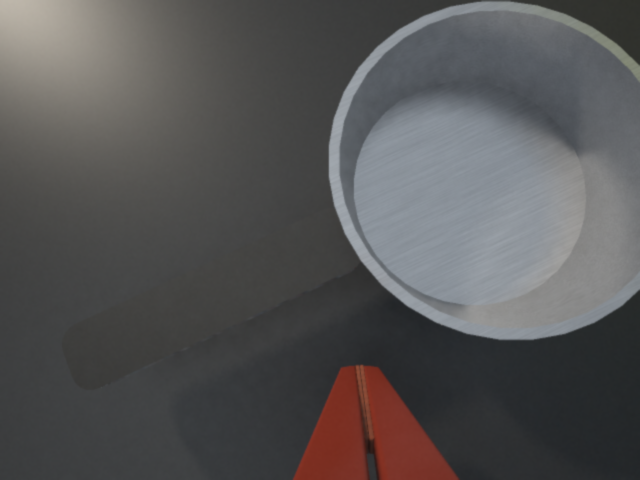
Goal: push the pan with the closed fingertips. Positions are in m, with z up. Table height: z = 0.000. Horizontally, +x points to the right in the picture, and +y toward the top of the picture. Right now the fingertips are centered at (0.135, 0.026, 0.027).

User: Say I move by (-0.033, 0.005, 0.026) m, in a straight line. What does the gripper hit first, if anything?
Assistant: Nothing

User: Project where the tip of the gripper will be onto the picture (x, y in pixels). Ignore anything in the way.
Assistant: (244, 368)
